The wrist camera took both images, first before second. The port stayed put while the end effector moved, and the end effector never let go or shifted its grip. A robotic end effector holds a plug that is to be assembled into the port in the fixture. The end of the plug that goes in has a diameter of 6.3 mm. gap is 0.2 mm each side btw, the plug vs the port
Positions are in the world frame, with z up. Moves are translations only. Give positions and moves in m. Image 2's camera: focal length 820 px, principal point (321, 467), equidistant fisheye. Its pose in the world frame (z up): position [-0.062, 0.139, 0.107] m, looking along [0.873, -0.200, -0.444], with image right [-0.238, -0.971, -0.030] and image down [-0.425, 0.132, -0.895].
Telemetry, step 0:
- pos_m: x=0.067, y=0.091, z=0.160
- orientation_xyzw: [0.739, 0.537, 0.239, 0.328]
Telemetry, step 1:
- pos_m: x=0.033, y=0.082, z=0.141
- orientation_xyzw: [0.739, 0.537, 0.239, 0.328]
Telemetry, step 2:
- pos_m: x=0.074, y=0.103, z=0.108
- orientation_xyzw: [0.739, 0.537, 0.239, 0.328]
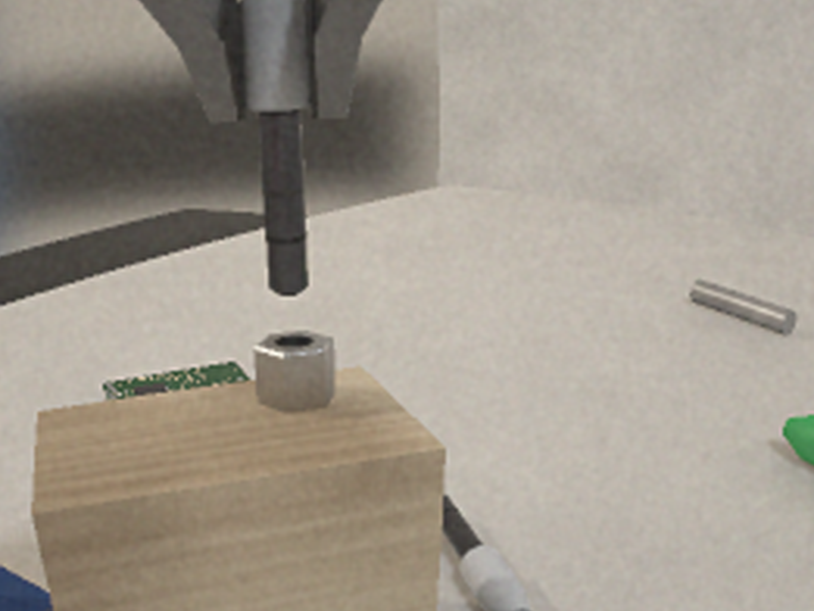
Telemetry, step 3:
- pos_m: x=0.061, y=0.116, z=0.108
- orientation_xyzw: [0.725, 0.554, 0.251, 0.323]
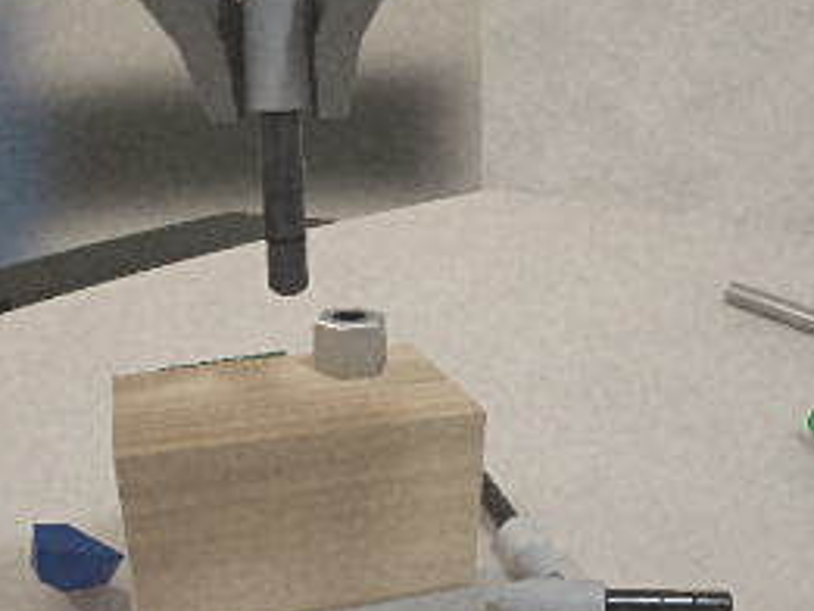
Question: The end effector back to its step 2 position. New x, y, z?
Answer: x=0.074, y=0.103, z=0.108
